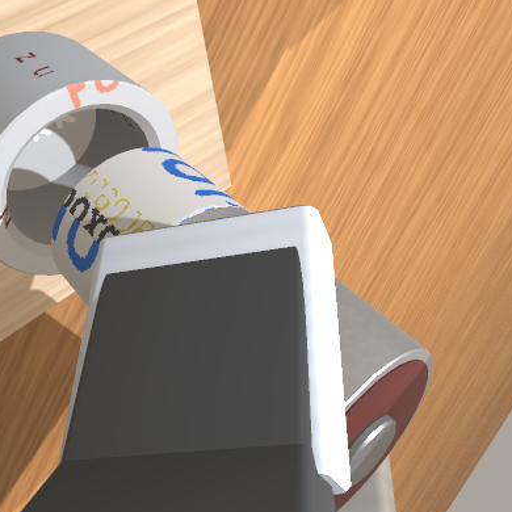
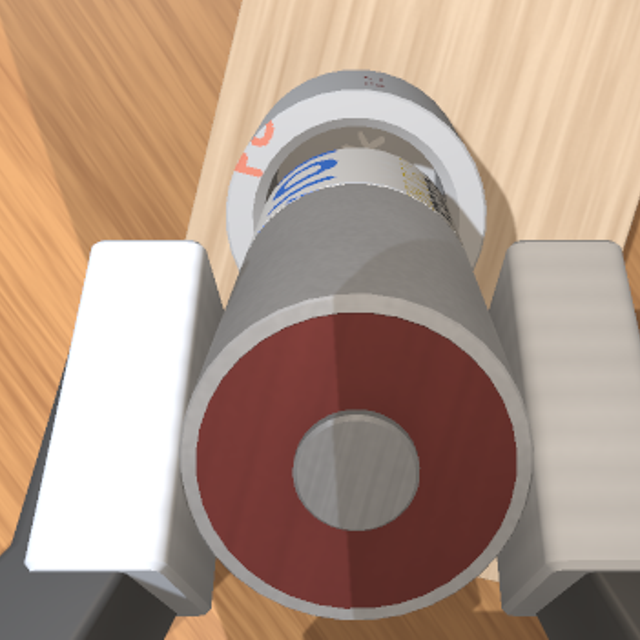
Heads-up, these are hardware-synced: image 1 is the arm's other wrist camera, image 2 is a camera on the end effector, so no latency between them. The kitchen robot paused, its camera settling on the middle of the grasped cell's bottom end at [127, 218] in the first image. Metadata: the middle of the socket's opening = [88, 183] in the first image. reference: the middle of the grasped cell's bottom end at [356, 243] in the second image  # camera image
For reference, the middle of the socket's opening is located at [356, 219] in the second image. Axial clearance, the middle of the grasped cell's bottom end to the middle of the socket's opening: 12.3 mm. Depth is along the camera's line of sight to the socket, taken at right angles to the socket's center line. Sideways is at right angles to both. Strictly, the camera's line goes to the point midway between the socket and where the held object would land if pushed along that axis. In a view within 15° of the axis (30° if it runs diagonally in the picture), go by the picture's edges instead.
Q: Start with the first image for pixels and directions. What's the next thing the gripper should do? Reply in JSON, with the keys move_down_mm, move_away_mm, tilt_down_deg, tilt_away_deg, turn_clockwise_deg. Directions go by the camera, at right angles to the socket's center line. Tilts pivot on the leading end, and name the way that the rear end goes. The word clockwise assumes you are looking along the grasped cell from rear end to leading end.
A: {"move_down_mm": 0.4, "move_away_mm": -0.1, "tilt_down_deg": 0, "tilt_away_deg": 0, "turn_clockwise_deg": 0}
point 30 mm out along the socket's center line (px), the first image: [190, 283]
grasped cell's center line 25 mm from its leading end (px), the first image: [223, 312]
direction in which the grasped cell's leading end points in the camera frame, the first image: [-0.66, -0.45, 0.60]
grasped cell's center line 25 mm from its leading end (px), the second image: [356, 322]
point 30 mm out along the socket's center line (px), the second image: [356, 298]
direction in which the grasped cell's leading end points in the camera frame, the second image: [0.00, -0.15, 0.99]
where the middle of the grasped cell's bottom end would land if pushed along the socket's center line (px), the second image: [356, 216]
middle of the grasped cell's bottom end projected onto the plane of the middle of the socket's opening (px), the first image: [90, 182]

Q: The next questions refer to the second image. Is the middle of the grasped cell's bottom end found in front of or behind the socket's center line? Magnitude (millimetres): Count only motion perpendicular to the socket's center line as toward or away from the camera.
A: in front, 0.4 mm

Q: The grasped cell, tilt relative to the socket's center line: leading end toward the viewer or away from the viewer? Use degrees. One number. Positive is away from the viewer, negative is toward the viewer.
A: 0.0
